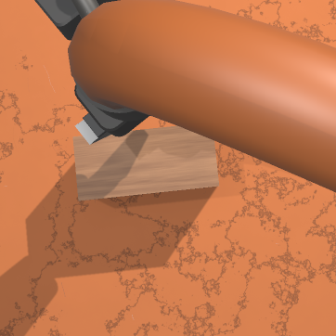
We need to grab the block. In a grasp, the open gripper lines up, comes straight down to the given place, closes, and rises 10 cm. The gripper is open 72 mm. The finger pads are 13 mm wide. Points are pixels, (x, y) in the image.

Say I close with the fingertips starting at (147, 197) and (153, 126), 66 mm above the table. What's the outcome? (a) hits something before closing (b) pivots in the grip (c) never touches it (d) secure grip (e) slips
d
